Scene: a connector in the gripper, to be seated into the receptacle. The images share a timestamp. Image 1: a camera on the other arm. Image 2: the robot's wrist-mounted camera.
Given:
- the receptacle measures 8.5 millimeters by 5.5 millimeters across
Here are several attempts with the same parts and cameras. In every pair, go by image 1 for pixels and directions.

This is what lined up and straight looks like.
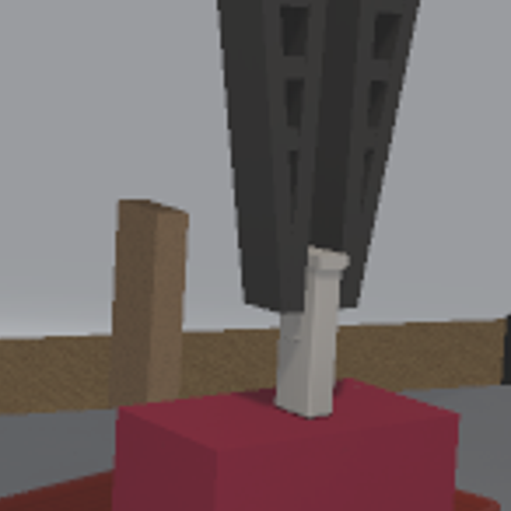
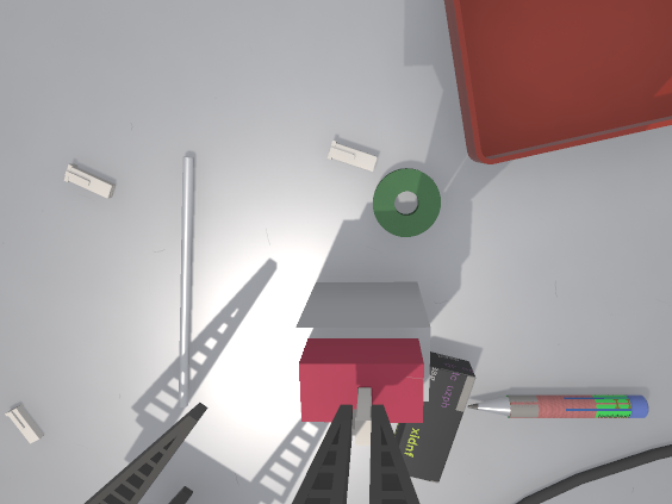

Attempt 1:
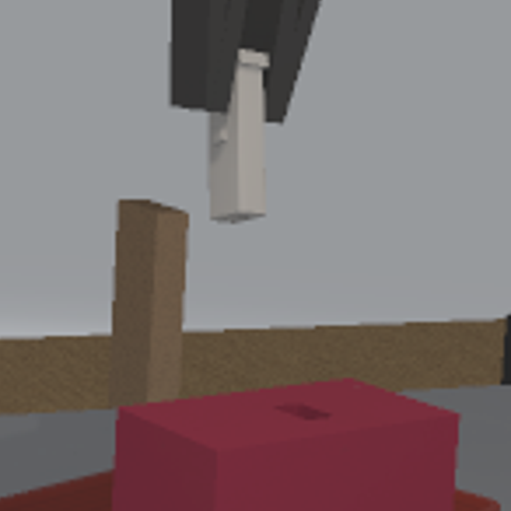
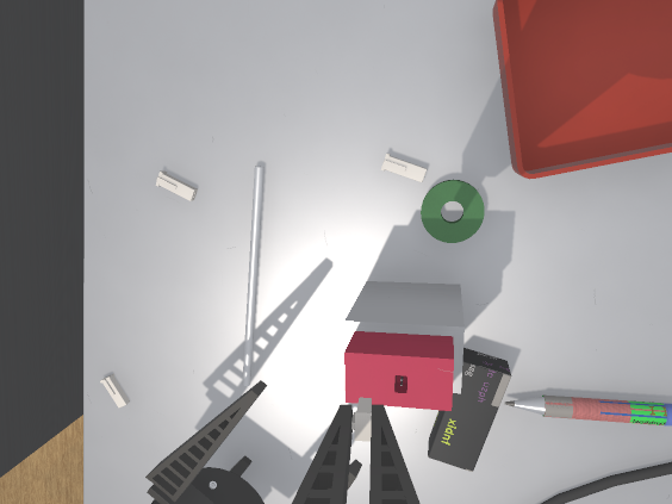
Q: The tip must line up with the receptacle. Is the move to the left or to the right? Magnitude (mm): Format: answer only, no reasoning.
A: Right, 11.6 mm
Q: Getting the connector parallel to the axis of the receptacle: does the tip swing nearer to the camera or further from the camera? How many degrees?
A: Further, 17°
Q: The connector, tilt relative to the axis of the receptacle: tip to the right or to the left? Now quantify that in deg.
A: Right, 5°
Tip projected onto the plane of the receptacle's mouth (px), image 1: (226, 412)

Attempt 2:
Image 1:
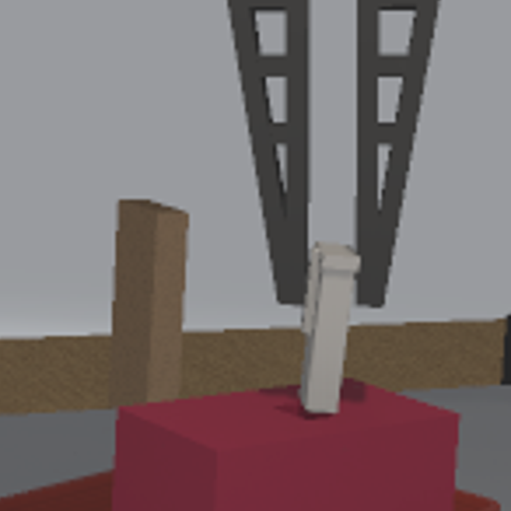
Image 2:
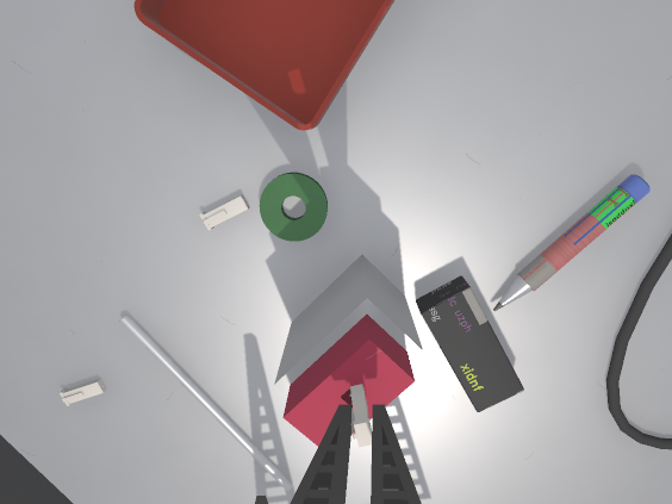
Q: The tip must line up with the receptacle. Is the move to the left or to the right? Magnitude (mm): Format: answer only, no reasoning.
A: Left, 2.2 mm
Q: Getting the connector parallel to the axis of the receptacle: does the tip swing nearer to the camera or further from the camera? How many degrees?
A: Nearer, 3°
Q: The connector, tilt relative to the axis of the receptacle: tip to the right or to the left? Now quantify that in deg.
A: Left, 3°
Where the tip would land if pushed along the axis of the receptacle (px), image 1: (317, 408)

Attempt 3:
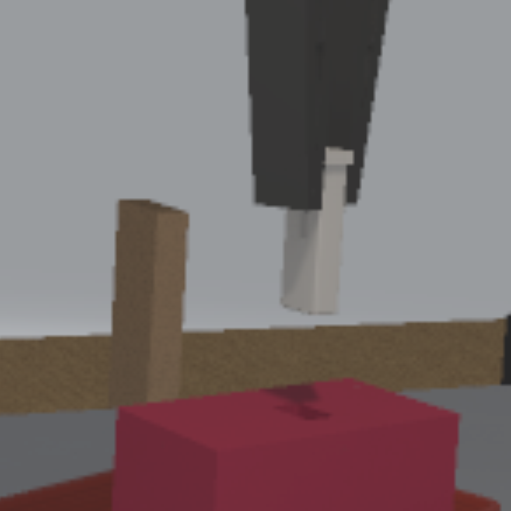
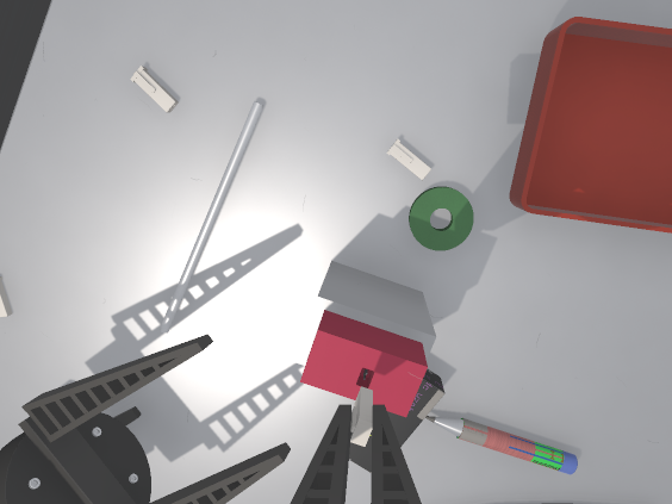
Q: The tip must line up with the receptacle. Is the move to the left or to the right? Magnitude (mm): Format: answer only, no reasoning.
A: Right, 0.1 mm
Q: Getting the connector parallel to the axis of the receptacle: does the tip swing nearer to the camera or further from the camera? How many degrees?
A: 0°
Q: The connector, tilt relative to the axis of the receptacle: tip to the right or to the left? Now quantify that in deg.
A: 0°
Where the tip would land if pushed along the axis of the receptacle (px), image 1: (302, 411)
